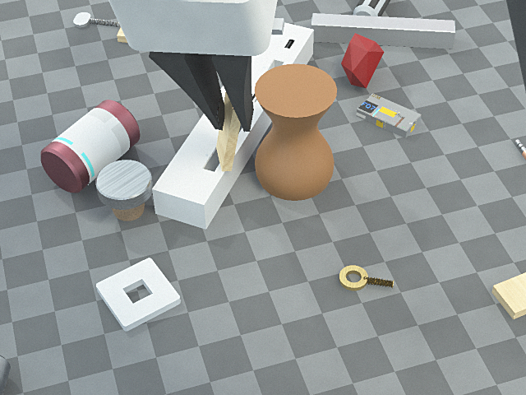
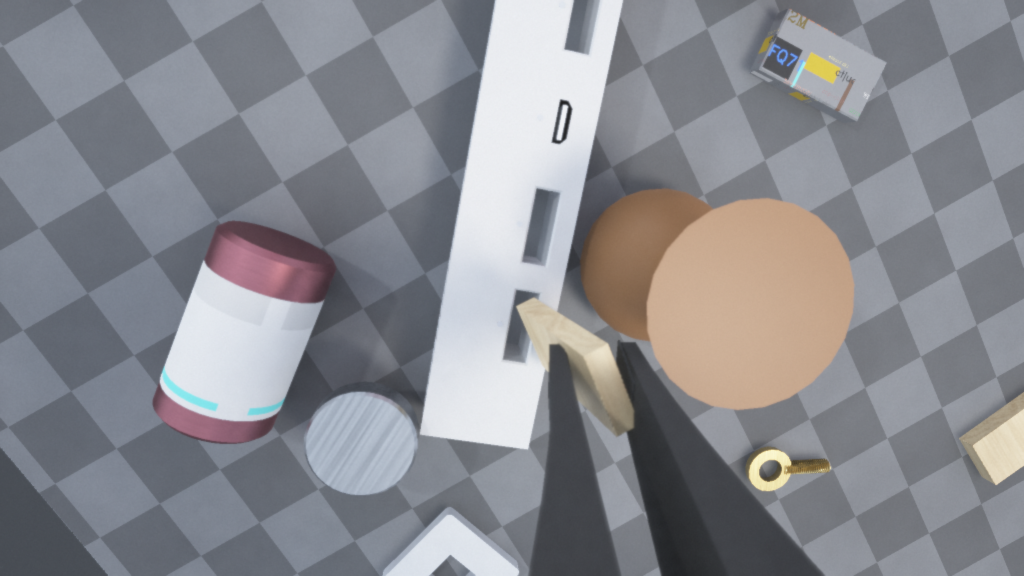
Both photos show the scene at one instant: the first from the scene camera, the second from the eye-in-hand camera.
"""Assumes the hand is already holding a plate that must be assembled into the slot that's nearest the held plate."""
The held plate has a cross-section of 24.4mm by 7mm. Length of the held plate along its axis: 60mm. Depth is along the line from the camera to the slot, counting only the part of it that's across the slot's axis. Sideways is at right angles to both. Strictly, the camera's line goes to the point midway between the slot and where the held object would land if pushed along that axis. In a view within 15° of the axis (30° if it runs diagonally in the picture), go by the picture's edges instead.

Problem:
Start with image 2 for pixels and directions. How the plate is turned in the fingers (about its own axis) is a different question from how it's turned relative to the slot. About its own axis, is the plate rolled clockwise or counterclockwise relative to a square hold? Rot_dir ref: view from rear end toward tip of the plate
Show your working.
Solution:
Across its tip, its midline runs from [529, 336] to [546, 327]
Square in the fingers, that would run from [528, 333] to [547, 331]
So it's rolled about 22° counterclockwise
Answer: Counterclockwise
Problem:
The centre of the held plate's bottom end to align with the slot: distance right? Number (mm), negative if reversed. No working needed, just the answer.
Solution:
-4.5
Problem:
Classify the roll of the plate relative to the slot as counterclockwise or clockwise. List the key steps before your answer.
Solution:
Across its tip, its midline runs from [529, 336] to [546, 327]
Matched to the slot, that would run from [528, 331] to [547, 333]
So it's rolled about 34° counterclockwise
Answer: Counterclockwise
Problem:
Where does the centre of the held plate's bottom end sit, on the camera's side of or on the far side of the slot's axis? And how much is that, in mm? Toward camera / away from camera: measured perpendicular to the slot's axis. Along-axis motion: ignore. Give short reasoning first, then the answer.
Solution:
Image 2: tip at [538, 332], slot at [521, 327]
Image 1: tip at [223, 158], slot at [216, 157]
Let g be the gap along the axis, d the offset away from image 2's camera, and s the offset to the right in image 2
s ≈ 4.5 mm
In image 2 it looks 3.9 mm out along the axis: 0.28 g + 0.96 d - 0.04 s = 3.9
In image 1 it looks -1.2 mm out along the axis: 0.72 g - 0.69 d + 0.12 s = -1.2
Solving: g = 1.3 mm, d = 3.9 mm
Answer: Far side, 3.9 mm
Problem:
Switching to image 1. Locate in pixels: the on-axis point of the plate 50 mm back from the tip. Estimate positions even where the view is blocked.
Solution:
[232, 107]
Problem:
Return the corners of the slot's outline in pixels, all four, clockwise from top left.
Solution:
[218, 144], [229, 147], [214, 171], [203, 168]
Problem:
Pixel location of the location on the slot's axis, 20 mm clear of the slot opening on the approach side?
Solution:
[214, 137]
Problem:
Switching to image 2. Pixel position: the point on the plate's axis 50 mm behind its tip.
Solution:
[596, 378]
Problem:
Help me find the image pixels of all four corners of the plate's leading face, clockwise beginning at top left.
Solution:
[516, 306], [533, 297], [559, 357], [542, 366]
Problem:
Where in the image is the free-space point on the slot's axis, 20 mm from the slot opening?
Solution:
[528, 343]
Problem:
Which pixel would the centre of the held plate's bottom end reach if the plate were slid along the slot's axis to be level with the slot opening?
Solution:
[537, 331]
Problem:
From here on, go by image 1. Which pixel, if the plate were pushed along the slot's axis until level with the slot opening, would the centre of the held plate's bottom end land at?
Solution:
[223, 160]
